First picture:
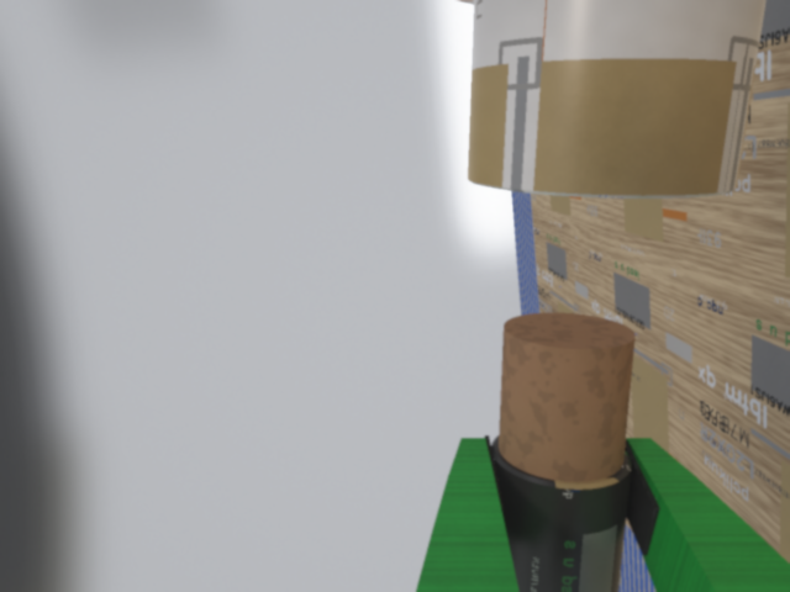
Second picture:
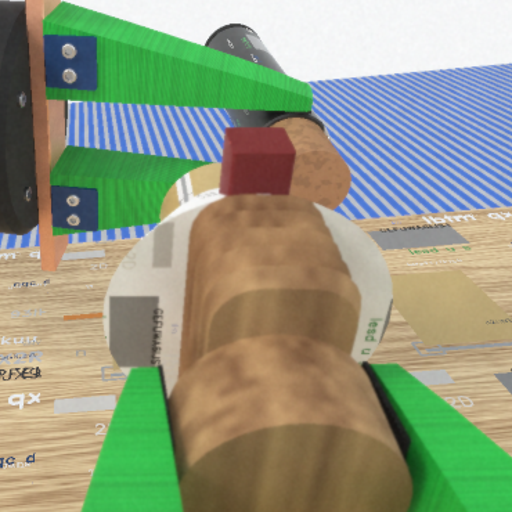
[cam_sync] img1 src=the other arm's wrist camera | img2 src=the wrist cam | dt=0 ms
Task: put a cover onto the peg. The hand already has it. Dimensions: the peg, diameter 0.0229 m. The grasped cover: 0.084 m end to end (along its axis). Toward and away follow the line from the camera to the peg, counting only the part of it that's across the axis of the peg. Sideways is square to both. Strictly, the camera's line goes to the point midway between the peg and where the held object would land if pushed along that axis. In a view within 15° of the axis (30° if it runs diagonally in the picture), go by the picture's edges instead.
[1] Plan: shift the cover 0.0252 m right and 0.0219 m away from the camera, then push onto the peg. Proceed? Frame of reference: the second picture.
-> Not yet. Tilt the cover's tail end 2° right, pivoting on its leading end. Then make that move, and guide it straight on.
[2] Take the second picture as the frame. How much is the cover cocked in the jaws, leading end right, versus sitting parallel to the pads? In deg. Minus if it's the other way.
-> 2
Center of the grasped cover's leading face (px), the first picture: (593, 183)
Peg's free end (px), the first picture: (567, 329)
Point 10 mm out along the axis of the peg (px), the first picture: (571, 274)
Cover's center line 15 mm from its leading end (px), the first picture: (606, 47)
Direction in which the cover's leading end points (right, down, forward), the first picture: [-0.01, 0.96, 0.27]
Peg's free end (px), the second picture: (311, 186)
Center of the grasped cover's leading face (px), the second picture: (219, 214)
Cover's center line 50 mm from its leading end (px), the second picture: (252, 349)
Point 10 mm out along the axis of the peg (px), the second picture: (321, 203)
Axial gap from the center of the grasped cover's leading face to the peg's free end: 0.0278 m
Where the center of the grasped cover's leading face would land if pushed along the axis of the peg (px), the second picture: (202, 165)
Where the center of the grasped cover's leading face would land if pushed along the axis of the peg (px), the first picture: (577, 401)
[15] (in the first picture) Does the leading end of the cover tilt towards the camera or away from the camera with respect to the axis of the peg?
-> Away
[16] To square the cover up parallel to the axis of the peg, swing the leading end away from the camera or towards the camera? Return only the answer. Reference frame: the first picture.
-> Towards
